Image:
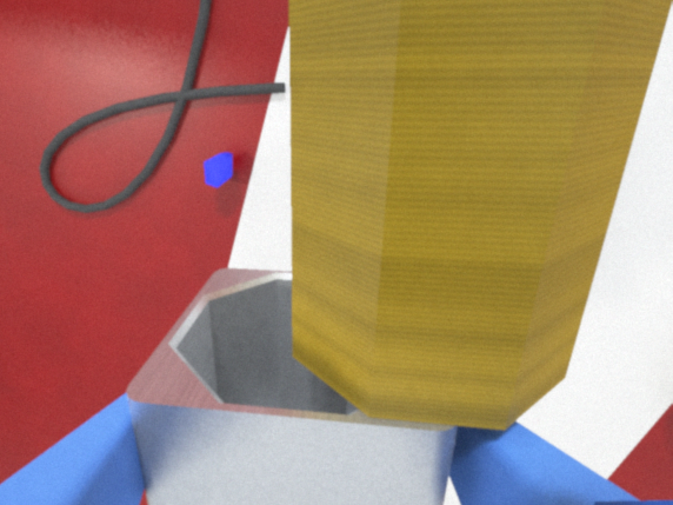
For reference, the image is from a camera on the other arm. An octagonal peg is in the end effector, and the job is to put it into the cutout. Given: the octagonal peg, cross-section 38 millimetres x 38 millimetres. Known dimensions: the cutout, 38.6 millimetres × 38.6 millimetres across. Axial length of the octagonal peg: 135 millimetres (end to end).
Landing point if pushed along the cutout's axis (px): (417, 337)
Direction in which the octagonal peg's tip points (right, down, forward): [0.00, 0.92, 0.38]
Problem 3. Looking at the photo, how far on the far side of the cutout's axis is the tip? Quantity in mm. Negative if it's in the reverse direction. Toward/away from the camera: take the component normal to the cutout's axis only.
-1.1
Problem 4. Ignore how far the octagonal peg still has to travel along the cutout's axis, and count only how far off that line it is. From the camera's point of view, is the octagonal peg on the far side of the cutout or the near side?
The near side
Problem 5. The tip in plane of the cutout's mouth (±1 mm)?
Yes
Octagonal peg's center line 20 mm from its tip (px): (431, 216)
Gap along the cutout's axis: 0.1 mm
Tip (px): (417, 336)
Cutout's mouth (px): (303, 324)
